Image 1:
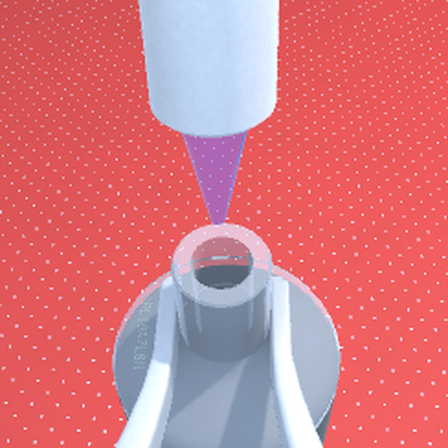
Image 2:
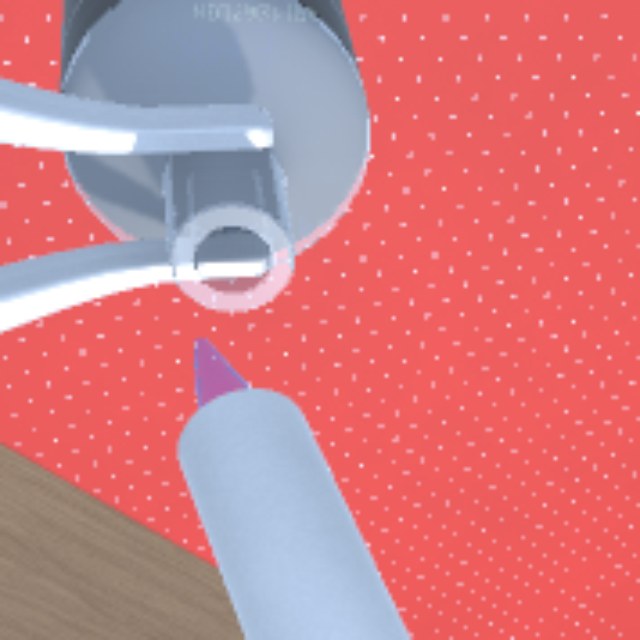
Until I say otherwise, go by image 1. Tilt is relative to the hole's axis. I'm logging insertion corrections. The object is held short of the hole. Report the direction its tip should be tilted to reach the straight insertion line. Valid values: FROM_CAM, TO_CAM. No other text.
FROM_CAM
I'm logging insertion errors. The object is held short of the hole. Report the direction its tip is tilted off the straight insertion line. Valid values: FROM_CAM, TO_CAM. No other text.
TO_CAM
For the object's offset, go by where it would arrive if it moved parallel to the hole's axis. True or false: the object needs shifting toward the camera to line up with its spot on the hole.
False
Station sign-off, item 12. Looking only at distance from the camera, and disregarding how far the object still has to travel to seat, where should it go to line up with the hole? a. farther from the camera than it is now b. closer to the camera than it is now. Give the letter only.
a
